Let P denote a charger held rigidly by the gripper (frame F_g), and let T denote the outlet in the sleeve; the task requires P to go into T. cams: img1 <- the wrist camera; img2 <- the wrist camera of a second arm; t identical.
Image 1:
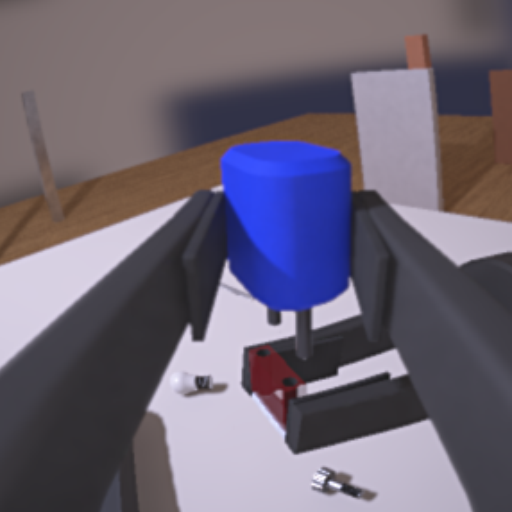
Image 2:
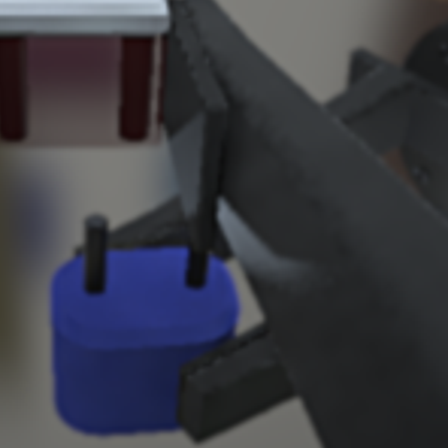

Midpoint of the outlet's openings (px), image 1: [275, 366]
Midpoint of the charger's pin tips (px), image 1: [288, 338]
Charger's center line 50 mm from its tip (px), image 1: [282, 165]
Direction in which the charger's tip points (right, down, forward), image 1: [0.03, 0.99, 0.16]
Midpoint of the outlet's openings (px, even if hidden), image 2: [73, 133]
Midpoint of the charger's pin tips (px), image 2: [150, 217]
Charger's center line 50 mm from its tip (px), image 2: [136, 384]
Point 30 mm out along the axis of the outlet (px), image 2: [73, 267]
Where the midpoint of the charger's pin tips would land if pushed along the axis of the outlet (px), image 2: [157, 125]
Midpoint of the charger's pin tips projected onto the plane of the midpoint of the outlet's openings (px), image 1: [289, 390]

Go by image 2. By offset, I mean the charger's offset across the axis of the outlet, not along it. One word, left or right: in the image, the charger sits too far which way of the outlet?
right

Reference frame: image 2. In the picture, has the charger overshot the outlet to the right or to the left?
It has overshot to the right.

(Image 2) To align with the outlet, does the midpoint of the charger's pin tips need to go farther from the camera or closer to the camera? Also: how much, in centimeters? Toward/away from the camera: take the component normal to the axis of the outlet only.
Closer, 0.29 cm

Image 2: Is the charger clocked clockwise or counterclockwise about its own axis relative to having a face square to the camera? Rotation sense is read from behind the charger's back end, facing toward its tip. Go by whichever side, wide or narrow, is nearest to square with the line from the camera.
Clockwise

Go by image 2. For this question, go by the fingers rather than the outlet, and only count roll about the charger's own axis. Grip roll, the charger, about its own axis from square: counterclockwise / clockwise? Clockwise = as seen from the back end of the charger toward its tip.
Counterclockwise

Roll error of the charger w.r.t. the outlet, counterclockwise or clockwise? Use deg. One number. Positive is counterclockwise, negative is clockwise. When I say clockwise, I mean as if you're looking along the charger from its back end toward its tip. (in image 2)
-2
